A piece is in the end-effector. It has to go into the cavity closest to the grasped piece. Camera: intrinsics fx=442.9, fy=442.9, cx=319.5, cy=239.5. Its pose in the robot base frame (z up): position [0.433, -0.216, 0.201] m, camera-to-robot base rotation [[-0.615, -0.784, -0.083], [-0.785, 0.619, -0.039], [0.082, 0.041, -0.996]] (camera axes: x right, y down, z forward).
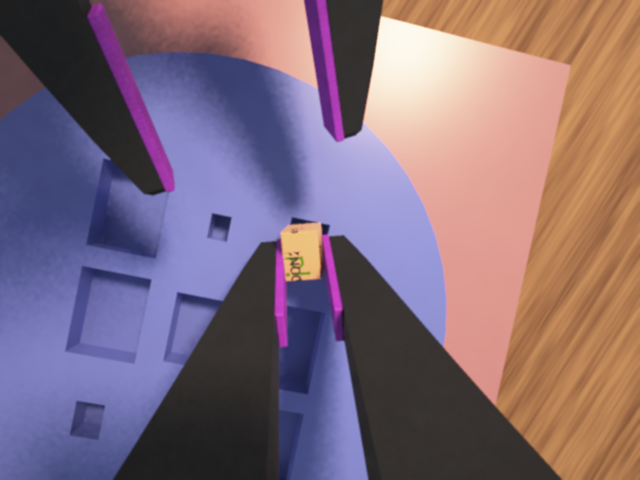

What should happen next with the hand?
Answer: Tilt the piece's back end 8 deg to the right and 7 deg toward the top of the picture, pivoting on its leading end. Twist it 17 deg clockwise, as seen from its back end. Then guide it straight in.

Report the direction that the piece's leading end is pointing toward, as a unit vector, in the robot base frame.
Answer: [0.01, -0.19, -0.98]

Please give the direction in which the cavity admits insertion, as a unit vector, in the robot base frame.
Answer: [0.00, 0.00, -1.00]

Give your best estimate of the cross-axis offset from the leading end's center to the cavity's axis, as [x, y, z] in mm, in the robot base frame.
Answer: [-0.2, 0.2, 0.0]

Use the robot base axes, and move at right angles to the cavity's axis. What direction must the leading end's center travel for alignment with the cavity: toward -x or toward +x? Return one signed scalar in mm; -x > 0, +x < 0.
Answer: 0

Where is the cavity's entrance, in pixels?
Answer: (305, 245)

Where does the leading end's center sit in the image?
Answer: (306, 245)

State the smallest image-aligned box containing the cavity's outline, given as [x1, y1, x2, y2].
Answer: [281, 216, 330, 273]

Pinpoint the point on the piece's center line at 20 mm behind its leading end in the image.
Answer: (301, 256)

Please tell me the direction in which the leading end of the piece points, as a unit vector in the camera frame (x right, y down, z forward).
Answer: [0.06, -0.16, 0.98]

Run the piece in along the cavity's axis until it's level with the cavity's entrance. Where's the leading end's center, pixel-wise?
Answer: (306, 244)

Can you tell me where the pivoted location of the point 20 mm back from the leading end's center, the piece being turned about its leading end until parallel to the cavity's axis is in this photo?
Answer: (309, 248)

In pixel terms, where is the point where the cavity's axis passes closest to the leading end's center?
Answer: (306, 245)
